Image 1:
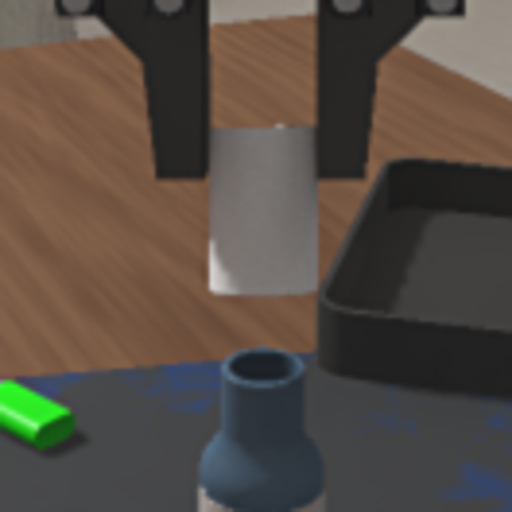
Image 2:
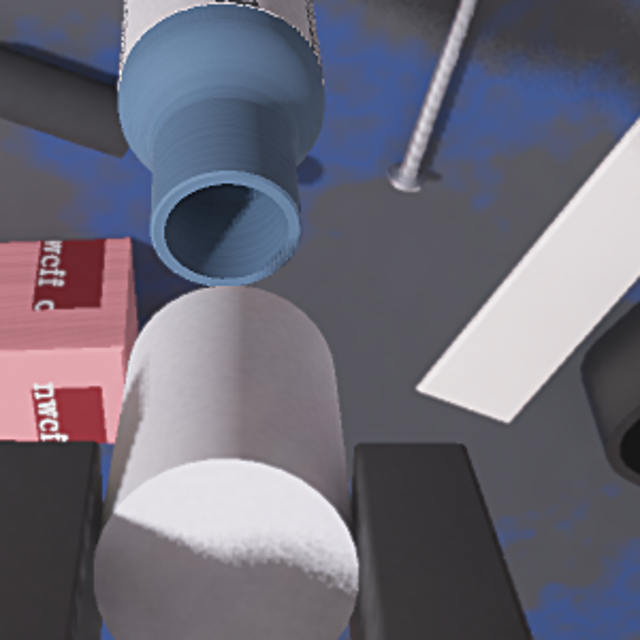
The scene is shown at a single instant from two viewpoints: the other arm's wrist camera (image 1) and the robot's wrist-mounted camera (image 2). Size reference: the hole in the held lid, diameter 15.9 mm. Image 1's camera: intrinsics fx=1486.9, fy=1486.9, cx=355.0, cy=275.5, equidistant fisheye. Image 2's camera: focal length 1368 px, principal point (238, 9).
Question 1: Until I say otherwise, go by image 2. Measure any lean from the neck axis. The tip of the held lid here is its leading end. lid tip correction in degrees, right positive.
-1.8

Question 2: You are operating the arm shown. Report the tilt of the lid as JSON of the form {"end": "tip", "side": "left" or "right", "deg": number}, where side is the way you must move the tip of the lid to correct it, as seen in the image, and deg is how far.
{"end": "tip", "side": "left", "deg": 1.8}

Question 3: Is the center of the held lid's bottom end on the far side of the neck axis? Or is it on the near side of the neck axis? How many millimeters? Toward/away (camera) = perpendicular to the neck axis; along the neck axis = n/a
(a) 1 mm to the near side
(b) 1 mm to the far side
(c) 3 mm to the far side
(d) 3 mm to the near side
c

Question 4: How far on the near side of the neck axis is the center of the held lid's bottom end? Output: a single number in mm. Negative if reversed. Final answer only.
-3

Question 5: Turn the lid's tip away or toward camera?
toward

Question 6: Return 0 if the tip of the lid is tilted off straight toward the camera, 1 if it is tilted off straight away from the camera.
1
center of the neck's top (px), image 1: (263, 366)
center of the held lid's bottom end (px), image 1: (264, 290)
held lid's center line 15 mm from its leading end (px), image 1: (263, 202)
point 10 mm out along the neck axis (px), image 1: (264, 315)
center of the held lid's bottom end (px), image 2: (231, 379)
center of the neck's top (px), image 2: (226, 232)
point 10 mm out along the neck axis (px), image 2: (229, 304)
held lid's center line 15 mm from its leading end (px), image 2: (228, 474)
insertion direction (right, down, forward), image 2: [-0.03, -0.53, 0.85]
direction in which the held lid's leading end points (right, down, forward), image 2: [0.01, -0.23, 0.97]
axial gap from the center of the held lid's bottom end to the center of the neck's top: 16 mm
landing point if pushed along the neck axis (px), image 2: (226, 255)
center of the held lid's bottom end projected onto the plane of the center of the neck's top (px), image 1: (263, 374)

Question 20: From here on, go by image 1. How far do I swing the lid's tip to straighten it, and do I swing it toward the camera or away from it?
18.5°, away from the camera

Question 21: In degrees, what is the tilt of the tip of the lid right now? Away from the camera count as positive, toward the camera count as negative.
-18.5°
